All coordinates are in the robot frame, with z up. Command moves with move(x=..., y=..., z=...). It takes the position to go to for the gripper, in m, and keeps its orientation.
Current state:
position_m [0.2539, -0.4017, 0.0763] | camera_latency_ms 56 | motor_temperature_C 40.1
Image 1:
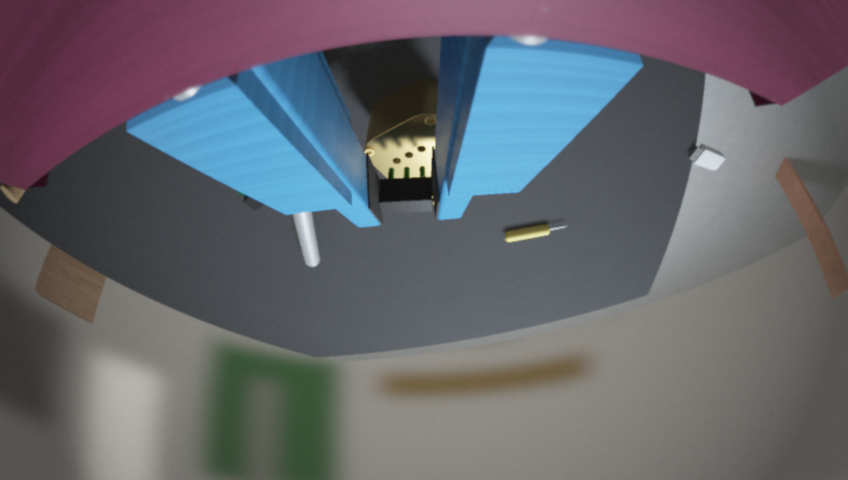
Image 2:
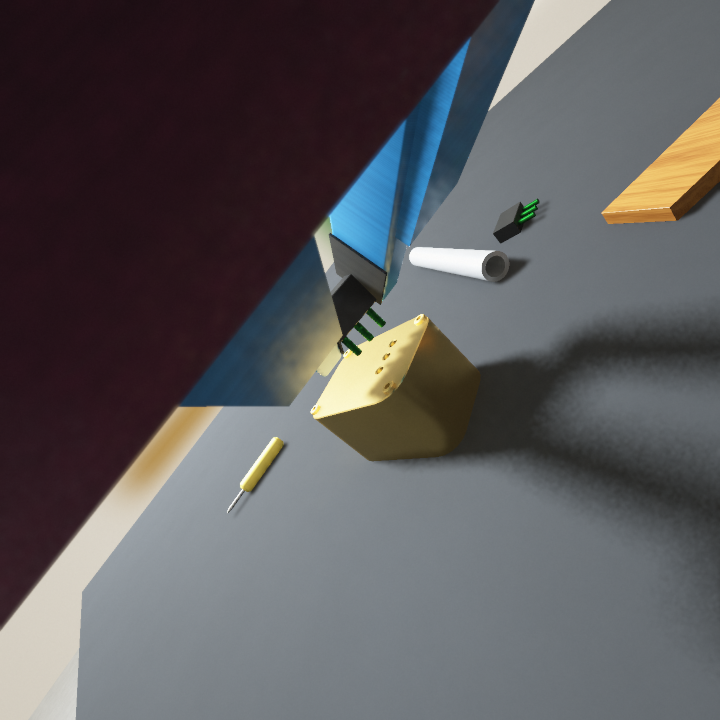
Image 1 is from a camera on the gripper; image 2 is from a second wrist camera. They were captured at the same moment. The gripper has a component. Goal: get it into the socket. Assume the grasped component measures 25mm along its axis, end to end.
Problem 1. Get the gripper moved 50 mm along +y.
move(x=0.2539, y=-0.3517, z=0.0763)
